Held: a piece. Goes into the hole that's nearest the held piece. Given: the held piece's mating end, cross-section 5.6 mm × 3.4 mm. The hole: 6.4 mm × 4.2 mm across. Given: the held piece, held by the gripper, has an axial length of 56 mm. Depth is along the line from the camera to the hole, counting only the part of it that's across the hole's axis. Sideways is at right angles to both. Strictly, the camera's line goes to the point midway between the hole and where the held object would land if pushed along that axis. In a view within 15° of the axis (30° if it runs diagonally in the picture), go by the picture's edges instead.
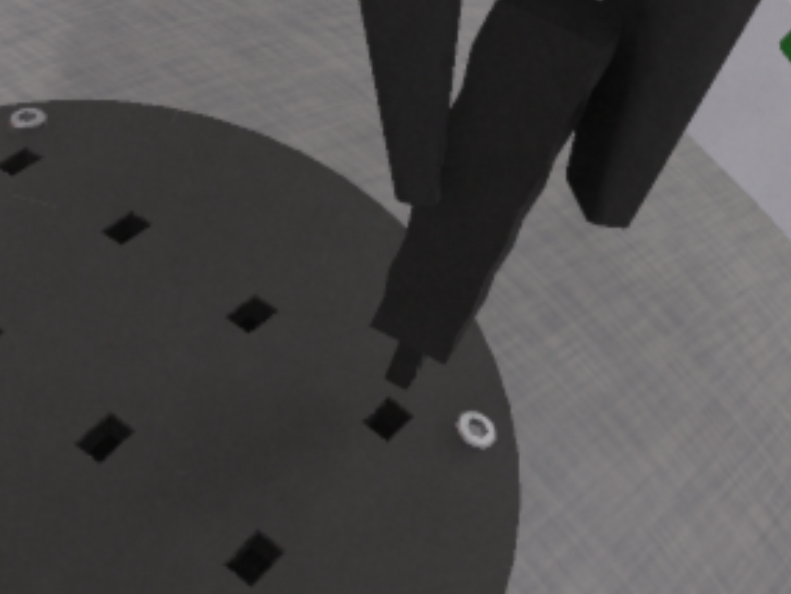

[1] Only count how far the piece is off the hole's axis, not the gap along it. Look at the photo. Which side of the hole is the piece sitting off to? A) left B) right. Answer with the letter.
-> A

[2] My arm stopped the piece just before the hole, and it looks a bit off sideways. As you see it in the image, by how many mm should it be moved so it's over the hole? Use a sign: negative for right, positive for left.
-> -1.8 mm

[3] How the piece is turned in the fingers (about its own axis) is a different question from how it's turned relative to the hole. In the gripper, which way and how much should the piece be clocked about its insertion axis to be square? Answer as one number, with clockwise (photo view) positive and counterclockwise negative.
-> -27°

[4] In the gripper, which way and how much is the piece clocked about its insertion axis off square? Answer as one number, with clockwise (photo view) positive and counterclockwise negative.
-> 27°

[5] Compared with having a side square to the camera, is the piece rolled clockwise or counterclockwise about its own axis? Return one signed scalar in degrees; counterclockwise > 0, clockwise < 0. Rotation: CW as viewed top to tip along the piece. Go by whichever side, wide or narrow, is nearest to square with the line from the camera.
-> -7

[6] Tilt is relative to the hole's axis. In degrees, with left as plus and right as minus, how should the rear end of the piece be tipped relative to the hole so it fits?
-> -6°

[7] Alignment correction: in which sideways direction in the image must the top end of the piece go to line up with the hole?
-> Right

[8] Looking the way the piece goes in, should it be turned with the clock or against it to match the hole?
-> With it

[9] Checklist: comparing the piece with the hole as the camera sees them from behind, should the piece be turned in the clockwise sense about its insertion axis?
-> Yes

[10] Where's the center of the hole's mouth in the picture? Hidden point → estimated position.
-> (388, 419)

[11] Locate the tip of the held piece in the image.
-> (403, 372)

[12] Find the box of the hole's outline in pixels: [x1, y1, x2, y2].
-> [365, 398, 411, 440]

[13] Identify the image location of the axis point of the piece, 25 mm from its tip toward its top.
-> (461, 239)

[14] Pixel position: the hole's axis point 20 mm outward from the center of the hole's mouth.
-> (442, 339)

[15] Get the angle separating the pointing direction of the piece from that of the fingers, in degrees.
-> 14°

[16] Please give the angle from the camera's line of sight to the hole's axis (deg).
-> 38°

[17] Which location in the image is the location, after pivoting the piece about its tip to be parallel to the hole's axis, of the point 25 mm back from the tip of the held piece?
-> (483, 252)

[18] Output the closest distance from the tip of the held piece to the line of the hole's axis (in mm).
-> 1.8 mm
